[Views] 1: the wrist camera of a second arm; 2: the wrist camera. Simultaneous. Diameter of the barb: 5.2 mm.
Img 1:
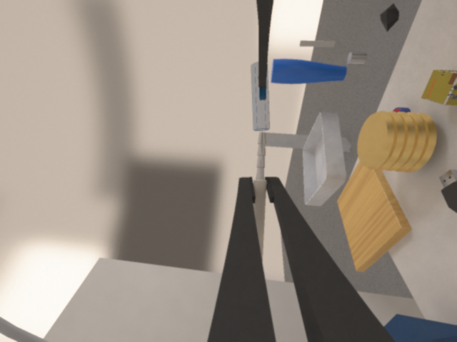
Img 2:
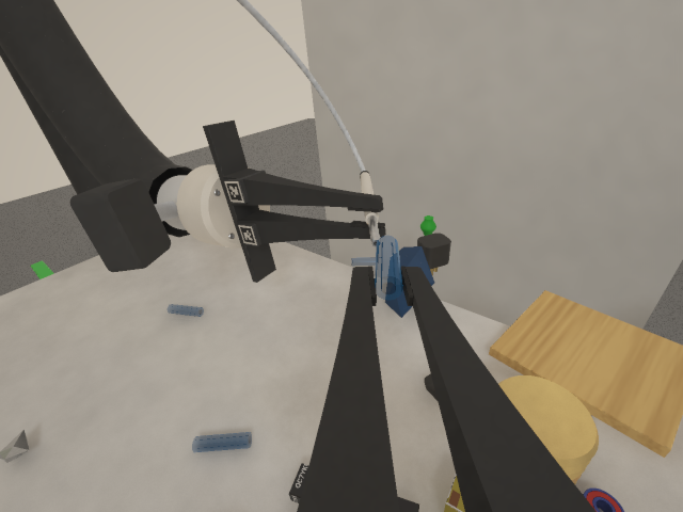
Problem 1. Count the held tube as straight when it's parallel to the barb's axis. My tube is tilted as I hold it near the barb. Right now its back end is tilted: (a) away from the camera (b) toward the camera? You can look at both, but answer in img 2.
b

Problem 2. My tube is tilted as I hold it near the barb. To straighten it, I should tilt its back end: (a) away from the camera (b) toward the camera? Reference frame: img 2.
a

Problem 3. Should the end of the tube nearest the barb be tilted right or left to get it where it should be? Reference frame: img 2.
left

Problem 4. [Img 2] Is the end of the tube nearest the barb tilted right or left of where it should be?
right

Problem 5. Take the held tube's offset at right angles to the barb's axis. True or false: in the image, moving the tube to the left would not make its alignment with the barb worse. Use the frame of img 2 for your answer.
True

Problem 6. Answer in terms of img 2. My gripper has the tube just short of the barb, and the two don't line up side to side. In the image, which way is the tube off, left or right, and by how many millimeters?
Right, 5.1 mm

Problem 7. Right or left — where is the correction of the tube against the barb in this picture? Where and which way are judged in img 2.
Left
